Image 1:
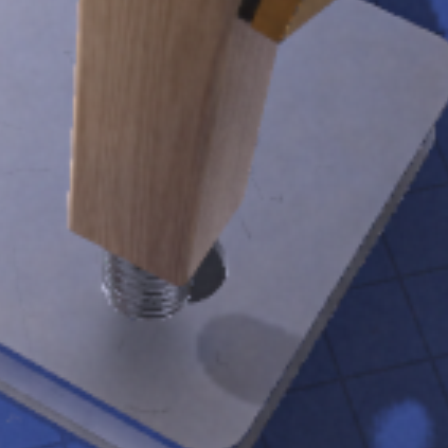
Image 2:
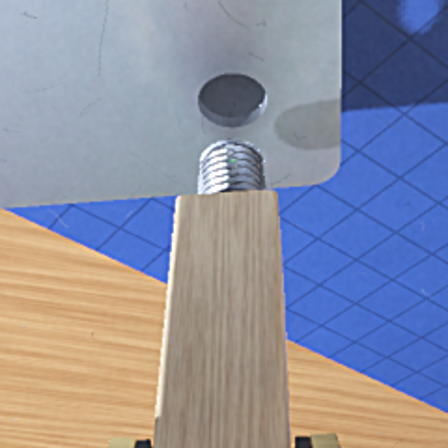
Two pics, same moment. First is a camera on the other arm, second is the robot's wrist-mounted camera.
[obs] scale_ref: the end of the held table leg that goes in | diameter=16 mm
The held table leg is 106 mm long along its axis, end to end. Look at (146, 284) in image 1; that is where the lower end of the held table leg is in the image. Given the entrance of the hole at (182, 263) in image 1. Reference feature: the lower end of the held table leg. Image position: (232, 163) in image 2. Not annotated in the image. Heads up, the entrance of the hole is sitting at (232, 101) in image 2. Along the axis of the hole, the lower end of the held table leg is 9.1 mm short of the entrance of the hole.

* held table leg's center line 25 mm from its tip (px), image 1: (157, 201)
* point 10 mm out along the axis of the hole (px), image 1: (186, 235)
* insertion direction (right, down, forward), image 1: [-0.01, 0.45, 0.89]
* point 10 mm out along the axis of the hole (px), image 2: (233, 129)
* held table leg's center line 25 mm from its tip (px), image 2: (230, 236)
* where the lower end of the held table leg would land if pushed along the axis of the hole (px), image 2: (231, 137)
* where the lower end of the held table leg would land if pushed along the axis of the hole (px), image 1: (143, 308)
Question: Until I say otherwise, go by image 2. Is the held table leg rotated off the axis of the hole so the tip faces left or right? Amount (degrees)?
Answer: 1° right
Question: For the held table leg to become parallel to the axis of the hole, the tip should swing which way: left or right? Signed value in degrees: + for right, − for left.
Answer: -1
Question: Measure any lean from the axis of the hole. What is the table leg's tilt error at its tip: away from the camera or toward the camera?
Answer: The tip is off by 4° away from the camera.
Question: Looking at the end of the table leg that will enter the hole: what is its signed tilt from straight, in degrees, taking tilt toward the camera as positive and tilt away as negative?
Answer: -4°
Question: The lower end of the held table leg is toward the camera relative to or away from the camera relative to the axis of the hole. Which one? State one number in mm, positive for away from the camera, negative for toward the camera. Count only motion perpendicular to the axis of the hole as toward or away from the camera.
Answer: 11.7
